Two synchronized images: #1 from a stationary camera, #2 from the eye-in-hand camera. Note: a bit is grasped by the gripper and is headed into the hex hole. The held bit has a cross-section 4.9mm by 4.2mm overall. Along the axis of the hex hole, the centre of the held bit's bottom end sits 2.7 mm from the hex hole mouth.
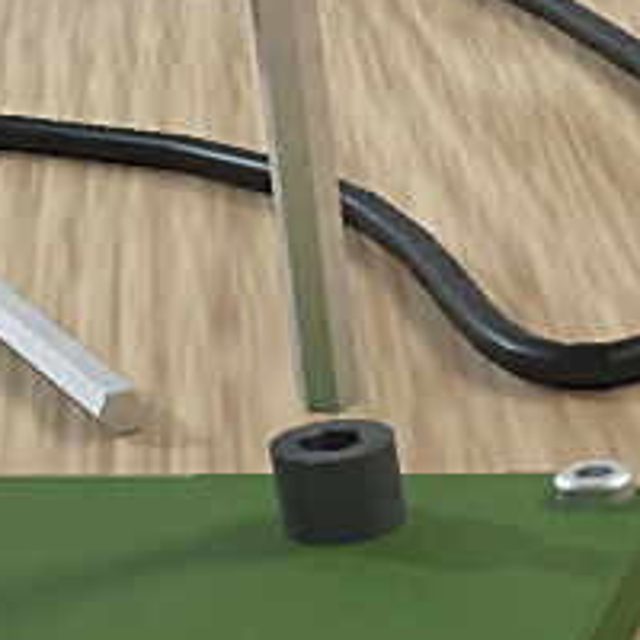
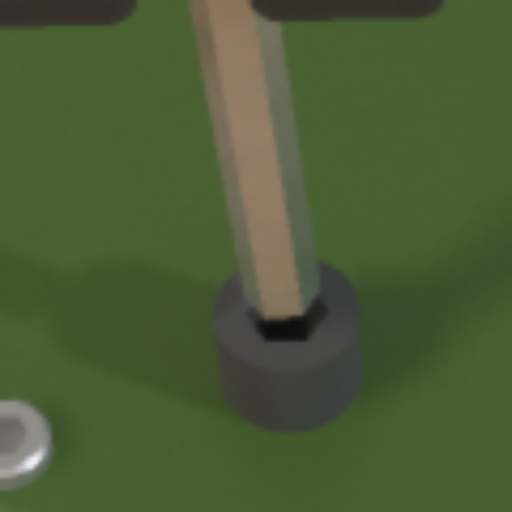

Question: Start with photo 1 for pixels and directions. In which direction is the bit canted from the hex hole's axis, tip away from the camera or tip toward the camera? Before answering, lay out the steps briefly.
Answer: If it were straight, the bit would be seen about 72° from end-on
It's seen about 65° from end-on
Its top leans 72 - 65 = 7° toward the camera, so its tip points away from the camera
Answer: away
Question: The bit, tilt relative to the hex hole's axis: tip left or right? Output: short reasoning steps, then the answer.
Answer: Tip at [330, 403]
20 mm back along its center line: [301, 154]
If it were straight, that would be at [288, 145]
The difference has a component of 11.1 px right
At about 13.91 px/mm, that's 11.1 / 13.91 = 0.8 mm
Its top leans asin(0.8 / 20) = 2° that way, so its tip points left
Answer: left
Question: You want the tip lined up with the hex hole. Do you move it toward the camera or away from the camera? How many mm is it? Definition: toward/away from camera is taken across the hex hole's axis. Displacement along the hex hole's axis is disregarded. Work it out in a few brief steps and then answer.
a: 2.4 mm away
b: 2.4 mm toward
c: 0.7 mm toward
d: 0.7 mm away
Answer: Photo 1: tip at [330, 403], hex hole at [331, 439]
Photo 2: tip at [283, 295], hex hole at [286, 311]
Let g be the gap along the axis, d the offset away from photo 1's camera, and s the offset to the right in photo 1
s ≈ 0.3 mm
In photo 1 it looks 2.7 mm out along the axis: 0.95 g + 0.33 d = 2.7
In photo 2 it looks 1.0 mm out along the axis: 0.6 g - 0.77 d - 0.22 s = 1.0
Solving: g = 2.6 mm, d = 0.7 mm
Answer: c
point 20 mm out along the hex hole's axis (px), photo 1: [290, 184]
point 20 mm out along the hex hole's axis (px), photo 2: [272, 103]
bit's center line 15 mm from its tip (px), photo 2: [253, 123]
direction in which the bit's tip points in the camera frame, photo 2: [0.16, 0.73, 0.66]
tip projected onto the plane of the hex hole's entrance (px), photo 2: [285, 320]
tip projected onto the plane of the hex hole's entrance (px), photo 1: [335, 436]
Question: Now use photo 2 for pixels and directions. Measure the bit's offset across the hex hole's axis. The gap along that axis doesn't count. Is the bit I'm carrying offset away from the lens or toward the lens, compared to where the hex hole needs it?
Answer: It's offset toward the lens.
